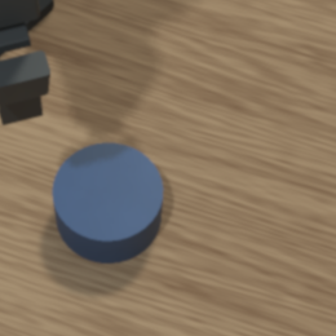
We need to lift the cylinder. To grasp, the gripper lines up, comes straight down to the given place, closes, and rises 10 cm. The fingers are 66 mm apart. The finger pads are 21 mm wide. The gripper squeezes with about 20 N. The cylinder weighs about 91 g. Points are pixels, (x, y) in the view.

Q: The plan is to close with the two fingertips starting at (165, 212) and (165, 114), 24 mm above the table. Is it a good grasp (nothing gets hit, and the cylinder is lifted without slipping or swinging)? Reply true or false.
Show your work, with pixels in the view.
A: Way in: a finger hits the cylinder at (160, 206).
Answer: false
